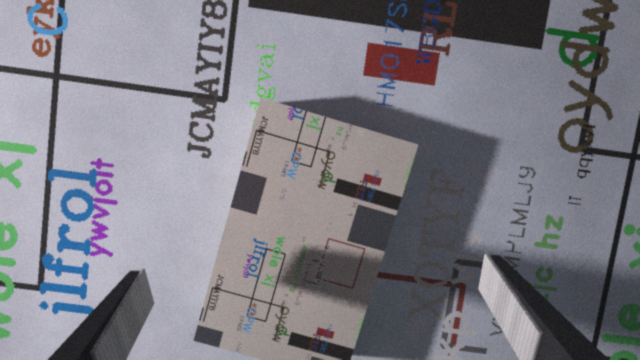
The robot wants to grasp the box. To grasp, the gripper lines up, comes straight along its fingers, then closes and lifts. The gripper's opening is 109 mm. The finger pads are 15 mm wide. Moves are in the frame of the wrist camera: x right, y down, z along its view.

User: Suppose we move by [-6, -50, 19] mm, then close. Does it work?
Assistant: No.
